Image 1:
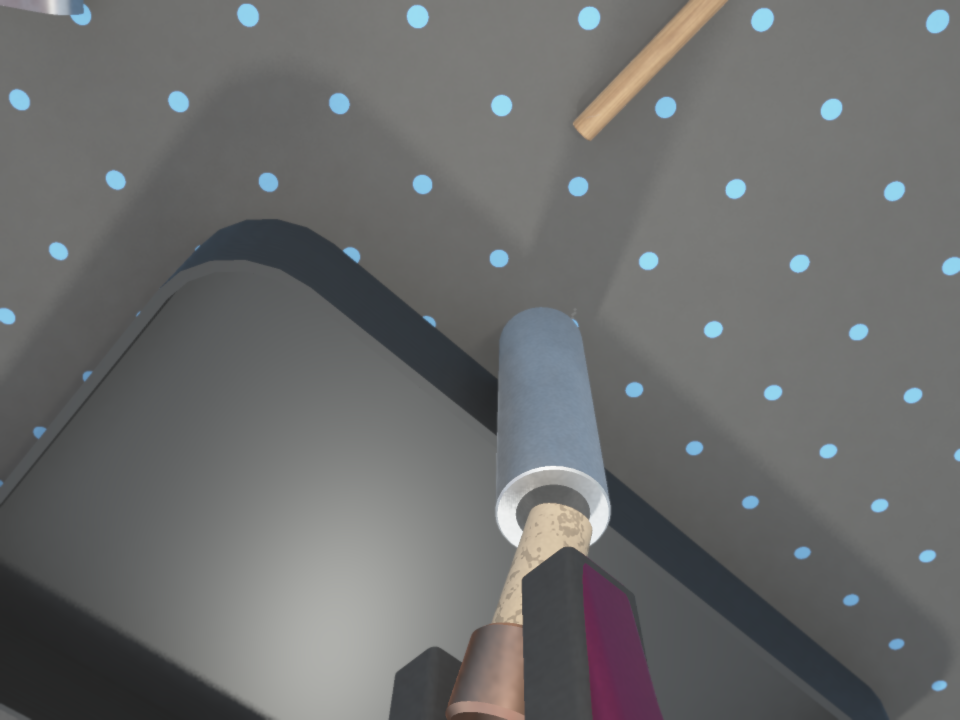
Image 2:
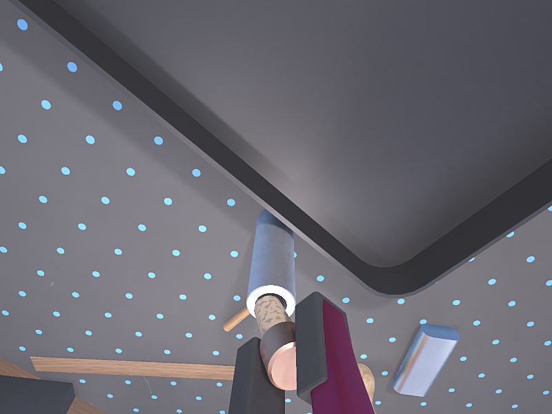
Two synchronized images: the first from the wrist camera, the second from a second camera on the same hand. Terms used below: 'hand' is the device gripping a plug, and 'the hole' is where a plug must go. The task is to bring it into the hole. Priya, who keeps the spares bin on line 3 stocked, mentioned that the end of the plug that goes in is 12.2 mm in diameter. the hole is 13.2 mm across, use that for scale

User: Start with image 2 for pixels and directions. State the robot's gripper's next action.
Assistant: Swing the plug's rear end 15° to the left and 16° away from the viewer, pivoting on its tip. Shift the plug 1.2 mm to the right. Then guide it straight in.
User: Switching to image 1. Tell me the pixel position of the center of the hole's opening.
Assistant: x=552, y=514
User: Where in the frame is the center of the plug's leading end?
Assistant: x=560, y=524
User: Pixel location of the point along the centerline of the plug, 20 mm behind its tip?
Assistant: x=531, y=626
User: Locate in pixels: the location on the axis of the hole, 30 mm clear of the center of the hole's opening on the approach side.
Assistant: x=562, y=648
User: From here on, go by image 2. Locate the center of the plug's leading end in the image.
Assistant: x=267, y=308
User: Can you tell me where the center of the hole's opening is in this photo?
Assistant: x=271, y=305
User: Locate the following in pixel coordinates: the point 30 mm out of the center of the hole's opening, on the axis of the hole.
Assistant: x=267, y=368
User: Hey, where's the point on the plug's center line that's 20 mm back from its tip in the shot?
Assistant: x=280, y=336
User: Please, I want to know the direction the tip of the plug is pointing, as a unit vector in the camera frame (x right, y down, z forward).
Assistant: [-0.24, -0.22, 0.94]
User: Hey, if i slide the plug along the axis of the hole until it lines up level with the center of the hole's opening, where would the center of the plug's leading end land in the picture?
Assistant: x=268, y=304
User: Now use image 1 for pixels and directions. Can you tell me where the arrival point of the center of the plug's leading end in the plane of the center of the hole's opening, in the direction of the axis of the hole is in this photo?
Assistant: x=559, y=515
